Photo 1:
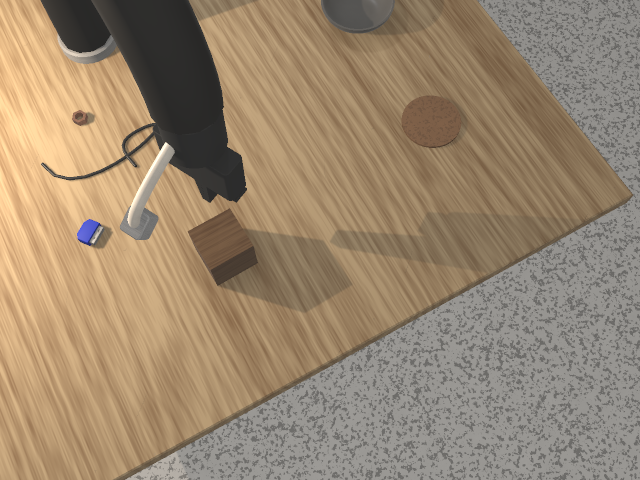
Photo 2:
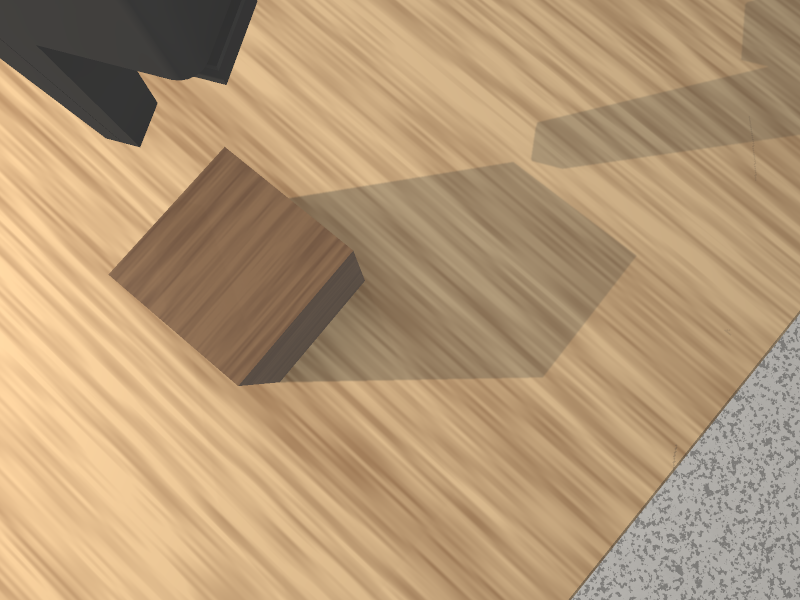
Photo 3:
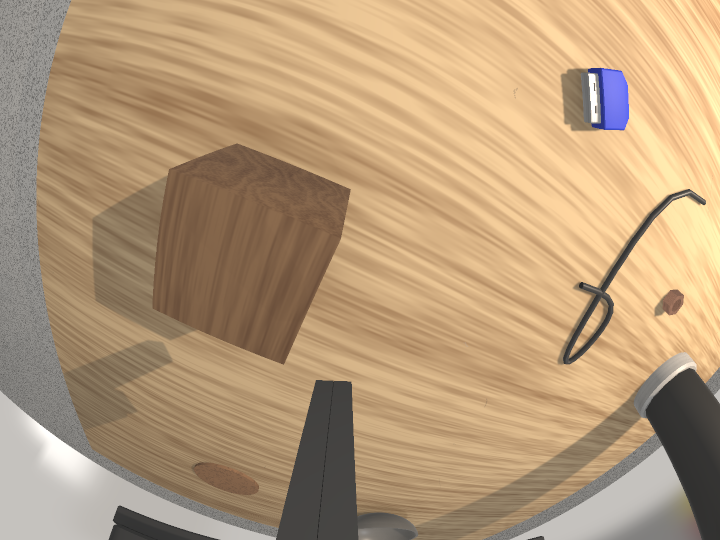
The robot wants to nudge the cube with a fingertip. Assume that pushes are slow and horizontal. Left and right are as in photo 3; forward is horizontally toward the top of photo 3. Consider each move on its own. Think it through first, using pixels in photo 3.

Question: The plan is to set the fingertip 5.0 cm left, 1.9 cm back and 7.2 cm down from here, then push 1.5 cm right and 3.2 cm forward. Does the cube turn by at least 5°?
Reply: Center of mass: (254, 243)
Path: (263, 313) to (280, 264)
Looking along the push, its line passes 1.3 cm right of the center of mass.
Pushing on the right turns it counterclockwise.
Answer: Yes.

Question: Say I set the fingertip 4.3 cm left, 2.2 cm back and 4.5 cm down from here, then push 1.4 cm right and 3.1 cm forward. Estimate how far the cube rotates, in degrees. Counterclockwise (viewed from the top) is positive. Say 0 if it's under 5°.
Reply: Center of mass: (254, 243)
Path: (263, 349) to (281, 300)
Looking along the push, its line passes 2.1 cm right of the center of mass.
Pushing on the right turns it counterclockwise.
Answer: 19

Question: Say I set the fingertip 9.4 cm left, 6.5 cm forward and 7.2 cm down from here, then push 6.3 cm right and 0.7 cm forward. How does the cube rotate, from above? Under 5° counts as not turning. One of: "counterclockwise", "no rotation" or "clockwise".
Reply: Center of mass: (254, 243)
Path: (167, 177) to (277, 153)
Looking along the push, its line passes 3.5 cm left of the center of mass.
Pushing on the left turns it clockwise.
Answer: clockwise

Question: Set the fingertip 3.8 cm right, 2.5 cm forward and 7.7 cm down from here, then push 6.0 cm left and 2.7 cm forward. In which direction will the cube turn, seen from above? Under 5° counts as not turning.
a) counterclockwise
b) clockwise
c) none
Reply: Center of mass: (254, 243)
Path: (419, 243) to (299, 191)
Looking along the push, its line passes 2.2 cm right of the center of mass.
Pushing on the right turns it counterclockwise.
Answer: a

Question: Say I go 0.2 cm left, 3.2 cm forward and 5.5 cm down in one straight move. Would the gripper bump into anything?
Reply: Path of the gripper's tip: (335, 393) to (338, 248)
Height above the table: 8.2 cm to 2.8 cm
After 4.0 cm, a finger hits the cube at (312, 299).
Answer: Yes.

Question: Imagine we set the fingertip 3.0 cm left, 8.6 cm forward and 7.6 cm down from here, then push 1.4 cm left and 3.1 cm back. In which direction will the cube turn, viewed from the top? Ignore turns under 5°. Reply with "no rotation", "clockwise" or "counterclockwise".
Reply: Center of mass: (254, 243)
Path: (279, 122) to (255, 187)
Looking along the push, its line passes 1.3 cm right of the center of mass.
Pushing on the right turns it counterclockwise.
Answer: counterclockwise

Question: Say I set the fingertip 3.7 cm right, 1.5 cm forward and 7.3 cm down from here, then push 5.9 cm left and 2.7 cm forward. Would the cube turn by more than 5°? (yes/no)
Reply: Center of mass: (254, 243)
Path: (417, 263) to (301, 213)
Looking along the push, its line passes 1.3 cm right of the center of mass.
Pushing on the right turns it counterclockwise.
Answer: yes

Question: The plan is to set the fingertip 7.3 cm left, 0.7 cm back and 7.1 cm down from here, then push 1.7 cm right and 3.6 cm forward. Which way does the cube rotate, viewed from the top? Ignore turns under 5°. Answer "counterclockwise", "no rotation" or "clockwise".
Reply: Center of mass: (254, 243)
Path: (222, 296) to (236, 239)
Looking along the push, its line passes 1.3 cm left of the center of mass.
Pushing on the left turns it clockwise.
Answer: clockwise
